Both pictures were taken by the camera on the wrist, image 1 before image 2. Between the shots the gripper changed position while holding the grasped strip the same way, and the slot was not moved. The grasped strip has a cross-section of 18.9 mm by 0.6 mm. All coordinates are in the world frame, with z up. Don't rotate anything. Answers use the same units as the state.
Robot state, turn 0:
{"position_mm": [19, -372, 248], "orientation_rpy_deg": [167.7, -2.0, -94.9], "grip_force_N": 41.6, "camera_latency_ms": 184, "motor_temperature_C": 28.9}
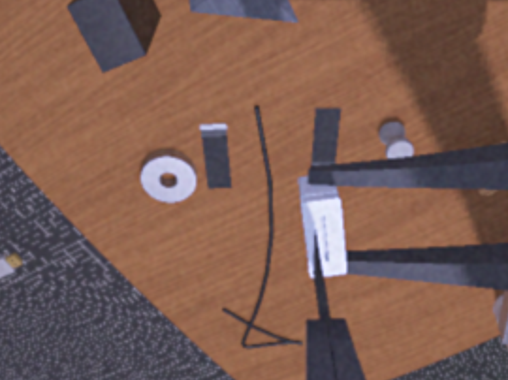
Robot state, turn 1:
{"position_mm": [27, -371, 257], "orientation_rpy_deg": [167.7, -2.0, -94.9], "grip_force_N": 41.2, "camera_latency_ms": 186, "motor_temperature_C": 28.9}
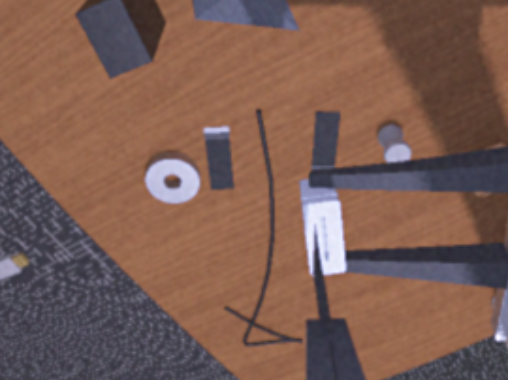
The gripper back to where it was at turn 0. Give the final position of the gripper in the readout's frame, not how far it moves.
[19, -372, 248]

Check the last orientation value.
[167.7, -2.0, -94.9]

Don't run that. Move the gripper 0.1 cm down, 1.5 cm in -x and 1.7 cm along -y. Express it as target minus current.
[-15, -17, -1]
